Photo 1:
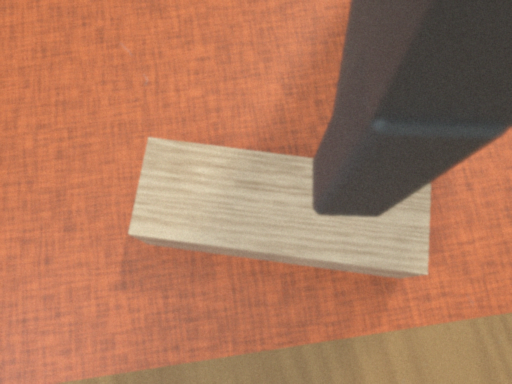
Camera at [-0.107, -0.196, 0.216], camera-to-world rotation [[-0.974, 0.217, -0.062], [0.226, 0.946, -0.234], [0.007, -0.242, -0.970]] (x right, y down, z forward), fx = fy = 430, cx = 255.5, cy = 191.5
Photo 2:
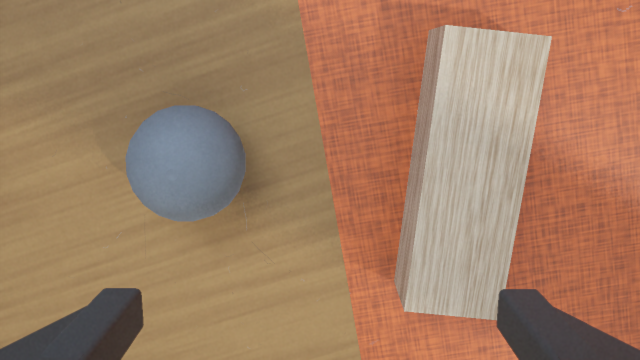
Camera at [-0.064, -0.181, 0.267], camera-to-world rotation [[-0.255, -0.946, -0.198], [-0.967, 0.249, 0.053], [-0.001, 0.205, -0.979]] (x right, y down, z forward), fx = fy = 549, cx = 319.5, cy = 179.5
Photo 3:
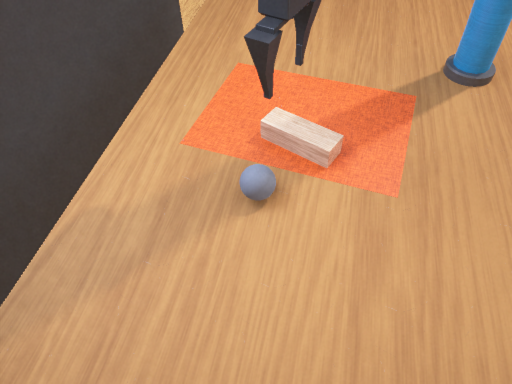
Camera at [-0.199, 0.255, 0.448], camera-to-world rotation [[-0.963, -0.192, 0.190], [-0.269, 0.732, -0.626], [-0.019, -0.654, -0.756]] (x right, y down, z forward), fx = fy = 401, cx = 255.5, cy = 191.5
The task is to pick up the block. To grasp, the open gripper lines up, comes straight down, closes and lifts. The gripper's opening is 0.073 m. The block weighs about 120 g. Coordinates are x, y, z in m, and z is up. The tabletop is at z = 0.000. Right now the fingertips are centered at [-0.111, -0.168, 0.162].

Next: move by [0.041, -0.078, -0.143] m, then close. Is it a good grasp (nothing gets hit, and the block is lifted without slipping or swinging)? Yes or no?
Yes

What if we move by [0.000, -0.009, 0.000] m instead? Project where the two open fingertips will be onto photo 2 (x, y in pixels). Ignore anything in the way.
[183, 298] and [538, 298]

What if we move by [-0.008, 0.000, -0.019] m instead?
[178, 302] and [478, 303]

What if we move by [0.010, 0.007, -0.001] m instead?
[98, 270] and [452, 270]

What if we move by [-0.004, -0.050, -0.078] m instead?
[357, 184] and [570, 185]
